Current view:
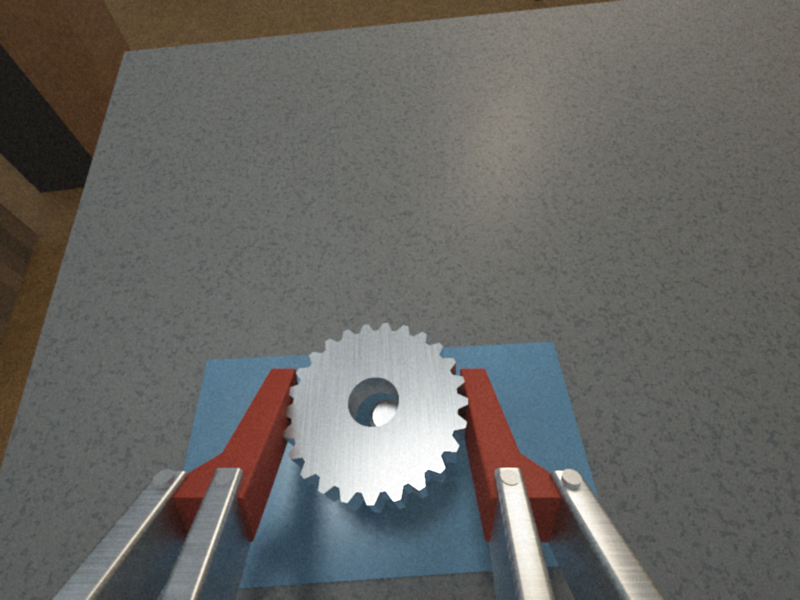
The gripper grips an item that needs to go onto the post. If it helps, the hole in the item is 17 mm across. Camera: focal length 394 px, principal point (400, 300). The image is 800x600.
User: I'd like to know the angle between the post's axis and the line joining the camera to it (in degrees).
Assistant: 15.3
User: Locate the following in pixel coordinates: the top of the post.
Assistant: (387, 415)
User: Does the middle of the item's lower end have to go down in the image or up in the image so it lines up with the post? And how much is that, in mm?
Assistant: 2.8 mm up
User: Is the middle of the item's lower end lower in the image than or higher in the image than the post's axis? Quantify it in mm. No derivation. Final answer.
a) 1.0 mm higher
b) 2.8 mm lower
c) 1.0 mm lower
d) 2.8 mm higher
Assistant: b
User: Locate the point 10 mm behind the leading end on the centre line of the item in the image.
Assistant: (374, 404)
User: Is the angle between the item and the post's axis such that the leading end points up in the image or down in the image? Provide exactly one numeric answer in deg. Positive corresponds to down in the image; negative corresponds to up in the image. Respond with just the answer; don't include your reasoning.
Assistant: 5.2
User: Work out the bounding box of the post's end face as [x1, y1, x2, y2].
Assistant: [373, 401, 401, 429]
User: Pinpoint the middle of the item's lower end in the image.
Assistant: (379, 415)
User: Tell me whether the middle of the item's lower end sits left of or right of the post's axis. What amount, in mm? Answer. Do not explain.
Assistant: 2.3 mm left
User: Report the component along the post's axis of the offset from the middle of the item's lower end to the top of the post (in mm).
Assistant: 10.5
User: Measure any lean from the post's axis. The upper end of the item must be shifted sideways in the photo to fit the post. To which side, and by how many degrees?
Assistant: Right, 6.9°
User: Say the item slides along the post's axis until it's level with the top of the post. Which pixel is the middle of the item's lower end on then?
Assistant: (381, 423)
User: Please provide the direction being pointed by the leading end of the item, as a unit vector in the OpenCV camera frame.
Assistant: [0.12, 0.59, 0.79]
